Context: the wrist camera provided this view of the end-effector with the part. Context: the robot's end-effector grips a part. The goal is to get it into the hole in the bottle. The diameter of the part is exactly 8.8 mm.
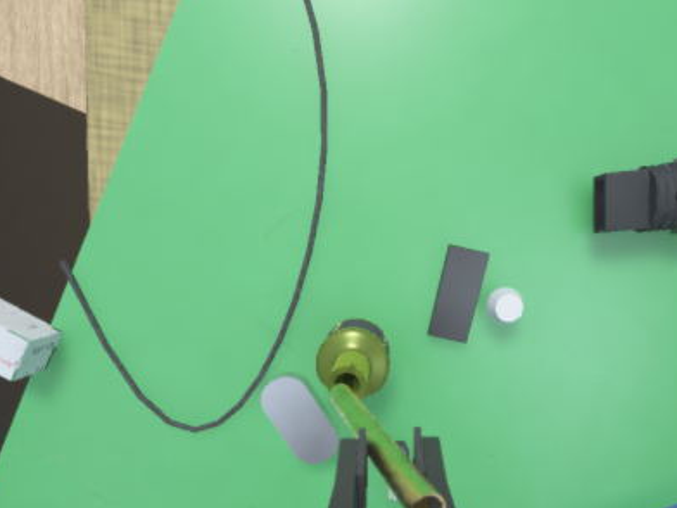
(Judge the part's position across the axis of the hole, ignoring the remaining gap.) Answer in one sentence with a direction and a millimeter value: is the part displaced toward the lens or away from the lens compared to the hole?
It is displaced 1.8 mm toward the lens.
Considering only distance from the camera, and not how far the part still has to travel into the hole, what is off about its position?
It is too close to the camera
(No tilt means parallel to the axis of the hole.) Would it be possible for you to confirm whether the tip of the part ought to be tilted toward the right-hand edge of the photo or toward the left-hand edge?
It ought to be tilted toward the right-hand edge.
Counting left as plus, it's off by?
1.6 mm
